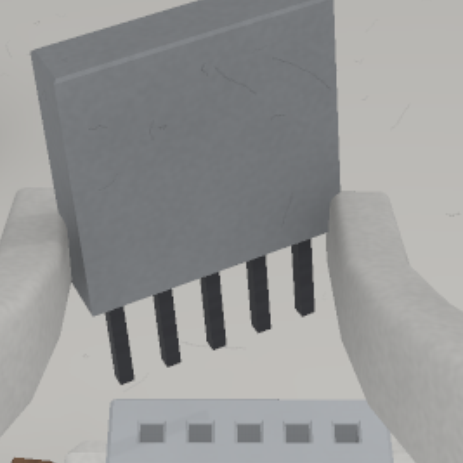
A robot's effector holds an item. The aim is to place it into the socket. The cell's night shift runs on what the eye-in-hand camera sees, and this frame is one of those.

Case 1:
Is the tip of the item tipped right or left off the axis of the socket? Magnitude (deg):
4.2 degrees right
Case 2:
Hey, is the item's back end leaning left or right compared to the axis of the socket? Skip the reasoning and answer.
Left
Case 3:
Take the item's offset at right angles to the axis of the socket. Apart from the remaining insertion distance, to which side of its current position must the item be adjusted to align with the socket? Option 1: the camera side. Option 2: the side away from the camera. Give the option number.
1
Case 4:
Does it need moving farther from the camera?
No.
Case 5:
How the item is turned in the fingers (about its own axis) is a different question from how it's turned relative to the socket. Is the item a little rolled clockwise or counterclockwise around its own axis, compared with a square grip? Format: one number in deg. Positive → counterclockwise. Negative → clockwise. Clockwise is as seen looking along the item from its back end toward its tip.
25.0
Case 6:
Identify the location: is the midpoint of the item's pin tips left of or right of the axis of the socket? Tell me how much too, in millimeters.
3 mm left
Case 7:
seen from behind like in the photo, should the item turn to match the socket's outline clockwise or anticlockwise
clockwise
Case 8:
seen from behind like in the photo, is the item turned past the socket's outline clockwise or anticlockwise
anticlockwise
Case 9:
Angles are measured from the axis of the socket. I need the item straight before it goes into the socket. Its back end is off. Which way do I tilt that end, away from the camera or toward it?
Toward the camera.
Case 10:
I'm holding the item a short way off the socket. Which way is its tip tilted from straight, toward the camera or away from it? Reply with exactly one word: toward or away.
toward
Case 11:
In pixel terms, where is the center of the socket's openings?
(248, 431)
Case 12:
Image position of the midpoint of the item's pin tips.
(216, 343)
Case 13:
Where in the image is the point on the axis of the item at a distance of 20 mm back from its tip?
(200, 186)
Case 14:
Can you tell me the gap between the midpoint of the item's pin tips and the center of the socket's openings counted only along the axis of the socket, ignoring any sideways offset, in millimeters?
9
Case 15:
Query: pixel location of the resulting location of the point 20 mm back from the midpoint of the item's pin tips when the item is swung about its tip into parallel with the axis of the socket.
(215, 200)
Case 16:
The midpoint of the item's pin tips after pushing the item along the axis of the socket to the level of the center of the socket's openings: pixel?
(217, 403)
